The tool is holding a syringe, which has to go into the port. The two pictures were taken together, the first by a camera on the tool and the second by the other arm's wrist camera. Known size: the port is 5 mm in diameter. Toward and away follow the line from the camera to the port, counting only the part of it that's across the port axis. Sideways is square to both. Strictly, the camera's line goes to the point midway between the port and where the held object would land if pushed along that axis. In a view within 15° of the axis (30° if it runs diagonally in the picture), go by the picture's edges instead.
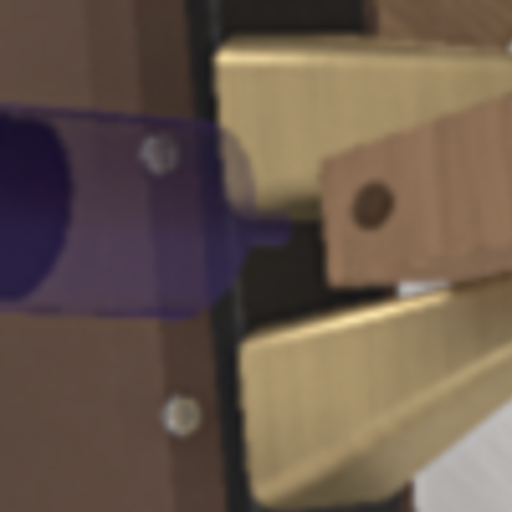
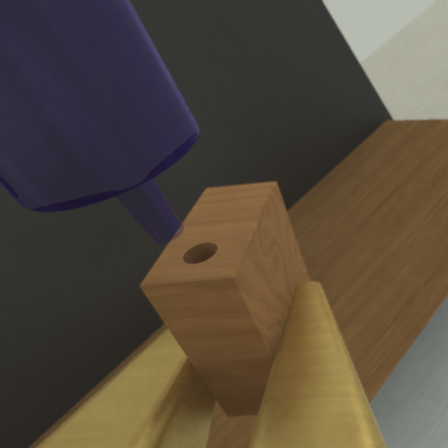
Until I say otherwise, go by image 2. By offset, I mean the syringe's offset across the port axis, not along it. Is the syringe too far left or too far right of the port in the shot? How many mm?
Left, 2 mm

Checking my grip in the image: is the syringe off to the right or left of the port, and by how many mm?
Left, 2 mm

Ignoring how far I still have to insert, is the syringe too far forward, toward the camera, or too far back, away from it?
It's too far forward.

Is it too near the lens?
Yes

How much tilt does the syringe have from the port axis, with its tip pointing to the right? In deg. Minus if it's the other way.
6

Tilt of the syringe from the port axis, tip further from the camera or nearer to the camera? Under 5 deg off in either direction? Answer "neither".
neither

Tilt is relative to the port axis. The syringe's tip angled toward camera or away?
away
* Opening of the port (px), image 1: (372, 206)
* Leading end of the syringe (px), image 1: (277, 228)
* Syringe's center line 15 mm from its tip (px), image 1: (160, 220)
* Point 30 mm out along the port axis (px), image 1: (151, 202)
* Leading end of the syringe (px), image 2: (169, 233)
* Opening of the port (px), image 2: (200, 252)
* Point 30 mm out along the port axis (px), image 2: (90, 43)
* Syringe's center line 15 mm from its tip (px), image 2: (95, 132)
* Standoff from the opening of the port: 8 mm
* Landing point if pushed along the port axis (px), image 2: (193, 276)
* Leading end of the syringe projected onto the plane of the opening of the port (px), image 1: (329, 228)

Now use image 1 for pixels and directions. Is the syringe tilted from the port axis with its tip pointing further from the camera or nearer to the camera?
Nearer

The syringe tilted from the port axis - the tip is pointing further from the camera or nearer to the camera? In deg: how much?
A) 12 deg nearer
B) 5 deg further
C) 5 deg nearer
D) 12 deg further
C

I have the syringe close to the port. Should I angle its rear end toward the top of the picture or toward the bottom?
Bottom

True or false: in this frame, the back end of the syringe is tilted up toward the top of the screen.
True
